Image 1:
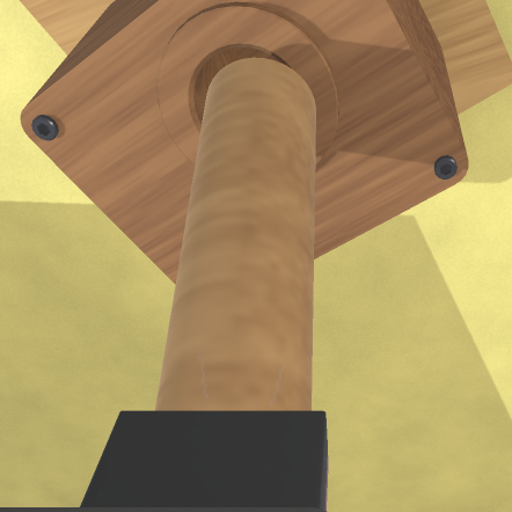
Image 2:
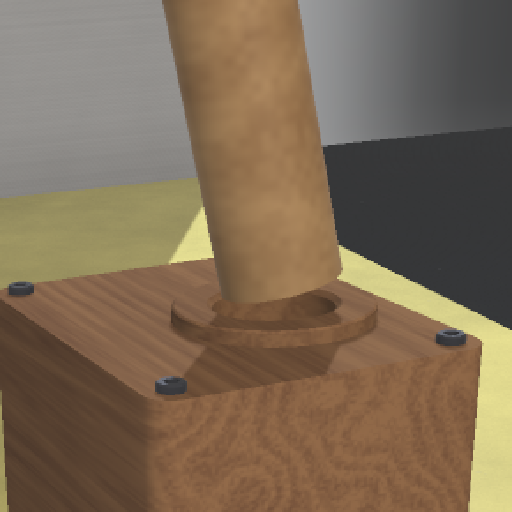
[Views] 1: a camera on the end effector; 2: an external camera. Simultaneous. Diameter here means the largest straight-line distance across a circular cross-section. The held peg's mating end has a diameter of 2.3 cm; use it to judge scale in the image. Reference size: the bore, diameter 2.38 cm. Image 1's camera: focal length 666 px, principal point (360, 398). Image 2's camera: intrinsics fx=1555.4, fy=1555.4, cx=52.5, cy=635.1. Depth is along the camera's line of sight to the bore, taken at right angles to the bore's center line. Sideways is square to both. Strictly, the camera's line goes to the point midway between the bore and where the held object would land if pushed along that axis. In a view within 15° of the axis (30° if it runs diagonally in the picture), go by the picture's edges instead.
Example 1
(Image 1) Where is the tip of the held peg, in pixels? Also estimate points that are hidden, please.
(261, 110)
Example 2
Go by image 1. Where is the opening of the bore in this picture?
(248, 107)
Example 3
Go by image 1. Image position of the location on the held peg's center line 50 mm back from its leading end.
(246, 288)
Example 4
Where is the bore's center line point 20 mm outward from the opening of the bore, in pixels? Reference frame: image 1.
(236, 150)
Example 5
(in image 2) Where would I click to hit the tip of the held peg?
(281, 281)
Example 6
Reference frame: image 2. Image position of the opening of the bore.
(273, 302)
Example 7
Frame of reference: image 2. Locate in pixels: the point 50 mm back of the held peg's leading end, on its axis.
(230, 5)
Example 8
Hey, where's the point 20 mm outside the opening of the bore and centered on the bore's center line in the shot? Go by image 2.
(275, 196)
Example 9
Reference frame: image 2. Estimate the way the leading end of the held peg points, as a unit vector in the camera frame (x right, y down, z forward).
[0.24, 0.87, 0.44]
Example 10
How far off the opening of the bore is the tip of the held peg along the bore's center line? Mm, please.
4.9 mm
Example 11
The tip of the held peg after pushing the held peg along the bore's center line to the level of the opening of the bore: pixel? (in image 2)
(280, 307)
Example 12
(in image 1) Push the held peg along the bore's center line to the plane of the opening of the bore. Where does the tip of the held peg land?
(264, 100)
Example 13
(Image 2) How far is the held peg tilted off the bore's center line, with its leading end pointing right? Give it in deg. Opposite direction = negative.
+11
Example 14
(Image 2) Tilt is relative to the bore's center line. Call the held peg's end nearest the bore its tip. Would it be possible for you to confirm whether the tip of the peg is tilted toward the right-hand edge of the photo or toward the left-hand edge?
It is tilted toward the right-hand edge.
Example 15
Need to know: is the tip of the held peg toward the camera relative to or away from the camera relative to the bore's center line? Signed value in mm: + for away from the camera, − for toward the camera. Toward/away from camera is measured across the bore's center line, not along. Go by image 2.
-3.6
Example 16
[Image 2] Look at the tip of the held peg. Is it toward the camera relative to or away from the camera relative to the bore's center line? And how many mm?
toward, 3.6 mm
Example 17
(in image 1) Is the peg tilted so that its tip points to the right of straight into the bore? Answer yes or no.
no
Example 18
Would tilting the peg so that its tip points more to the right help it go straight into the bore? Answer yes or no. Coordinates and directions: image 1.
yes
